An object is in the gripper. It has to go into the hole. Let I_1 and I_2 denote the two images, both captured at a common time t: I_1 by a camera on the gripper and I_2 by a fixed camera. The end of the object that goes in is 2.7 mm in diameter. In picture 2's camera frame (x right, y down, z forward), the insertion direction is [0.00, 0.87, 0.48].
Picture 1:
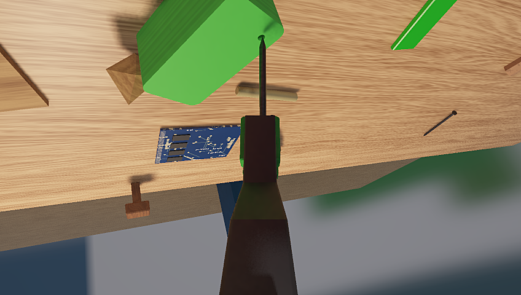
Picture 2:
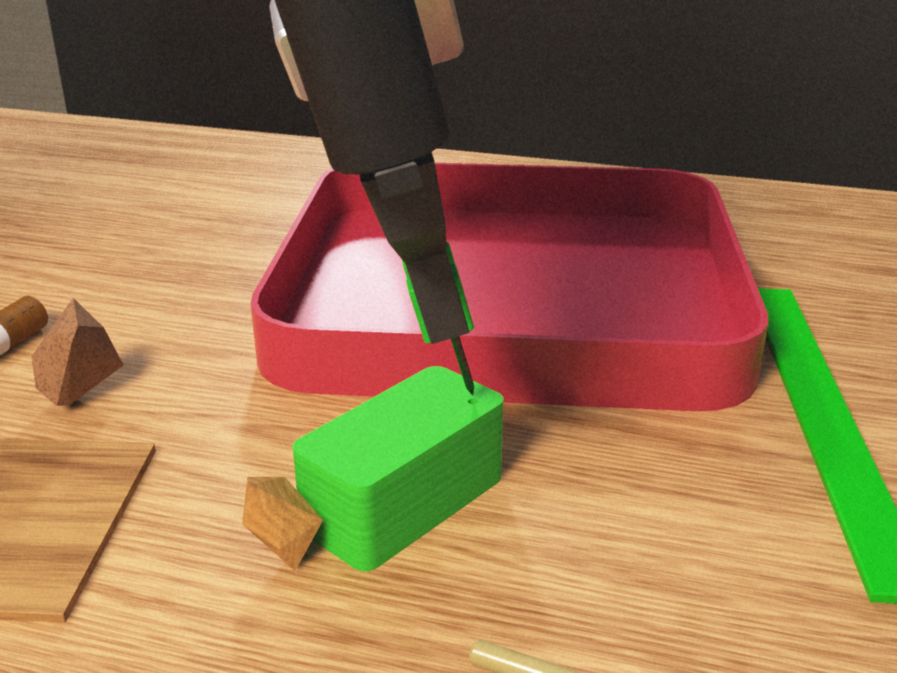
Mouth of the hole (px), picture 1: (261, 37)
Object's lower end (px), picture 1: (262, 37)
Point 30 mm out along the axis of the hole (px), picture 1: (282, 100)
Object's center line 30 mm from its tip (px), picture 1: (262, 111)
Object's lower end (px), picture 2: (472, 395)
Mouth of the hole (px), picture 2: (472, 401)
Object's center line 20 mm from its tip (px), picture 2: (459, 351)
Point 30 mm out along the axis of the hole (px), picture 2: (473, 312)
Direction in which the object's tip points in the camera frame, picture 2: [0.21, 0.67, 0.71]
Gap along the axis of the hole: 1 mm
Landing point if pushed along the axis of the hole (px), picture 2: (472, 398)
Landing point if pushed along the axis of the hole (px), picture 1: (261, 34)

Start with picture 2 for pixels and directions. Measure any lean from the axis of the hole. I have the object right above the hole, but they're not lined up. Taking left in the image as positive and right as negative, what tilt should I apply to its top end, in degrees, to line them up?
-12°

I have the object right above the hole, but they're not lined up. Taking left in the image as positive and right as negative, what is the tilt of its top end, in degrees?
12°

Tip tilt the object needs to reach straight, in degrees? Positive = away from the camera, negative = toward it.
-18°

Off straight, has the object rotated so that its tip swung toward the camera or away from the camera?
Away from the camera

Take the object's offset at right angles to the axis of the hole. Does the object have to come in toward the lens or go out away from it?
in
